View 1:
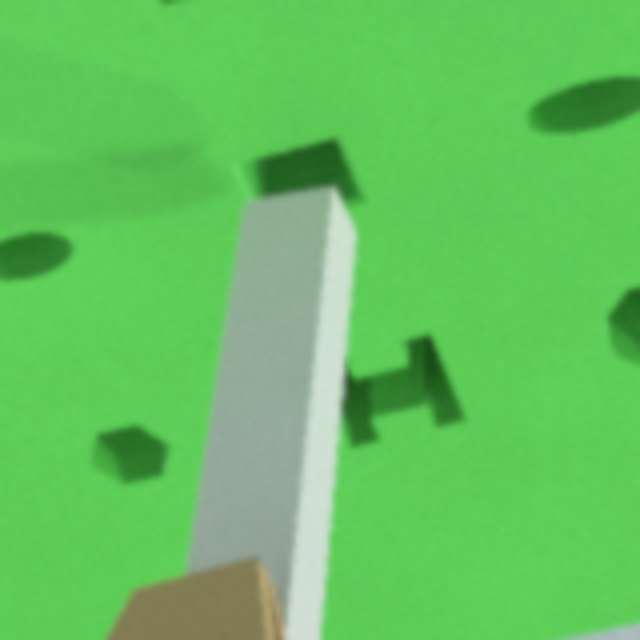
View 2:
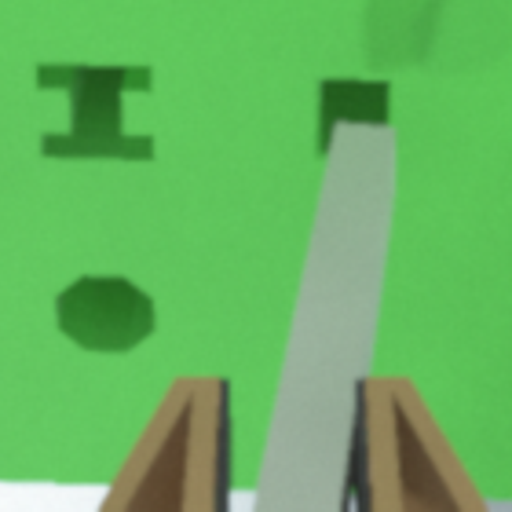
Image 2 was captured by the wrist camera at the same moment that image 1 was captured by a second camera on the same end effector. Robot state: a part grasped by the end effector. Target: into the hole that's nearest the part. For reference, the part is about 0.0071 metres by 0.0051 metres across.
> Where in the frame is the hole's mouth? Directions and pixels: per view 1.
(299, 183)

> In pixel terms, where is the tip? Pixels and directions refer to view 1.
(300, 212)

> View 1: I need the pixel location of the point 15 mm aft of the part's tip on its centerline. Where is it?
(280, 380)

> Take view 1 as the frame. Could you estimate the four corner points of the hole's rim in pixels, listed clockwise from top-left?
(237, 166), (336, 140), (361, 200), (263, 225)

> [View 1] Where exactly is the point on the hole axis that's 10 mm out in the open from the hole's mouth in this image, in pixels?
(299, 272)

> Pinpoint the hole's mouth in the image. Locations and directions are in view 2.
(354, 119)

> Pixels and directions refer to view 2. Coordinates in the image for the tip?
(365, 158)

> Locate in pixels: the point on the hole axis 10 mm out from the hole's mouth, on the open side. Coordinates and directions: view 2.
(355, 198)

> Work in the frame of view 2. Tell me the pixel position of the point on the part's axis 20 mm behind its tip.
(339, 305)

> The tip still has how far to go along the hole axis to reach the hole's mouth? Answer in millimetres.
4.6 mm

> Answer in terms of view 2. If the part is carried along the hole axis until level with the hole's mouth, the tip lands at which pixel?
(365, 123)

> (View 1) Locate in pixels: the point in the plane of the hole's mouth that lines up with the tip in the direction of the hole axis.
(300, 173)

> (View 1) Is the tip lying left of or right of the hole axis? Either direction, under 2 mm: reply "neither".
neither

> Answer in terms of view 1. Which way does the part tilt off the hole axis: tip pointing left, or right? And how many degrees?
6° right

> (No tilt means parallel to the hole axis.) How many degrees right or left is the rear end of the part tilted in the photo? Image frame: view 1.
6° left.

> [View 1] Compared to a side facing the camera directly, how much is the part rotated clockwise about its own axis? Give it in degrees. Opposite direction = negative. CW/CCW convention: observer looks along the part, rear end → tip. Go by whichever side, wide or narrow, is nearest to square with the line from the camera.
-25

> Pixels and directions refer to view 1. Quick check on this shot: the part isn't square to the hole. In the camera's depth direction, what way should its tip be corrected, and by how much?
Away from the camera, 9°

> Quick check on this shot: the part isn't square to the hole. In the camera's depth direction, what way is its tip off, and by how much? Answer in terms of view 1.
Toward the camera, 9°
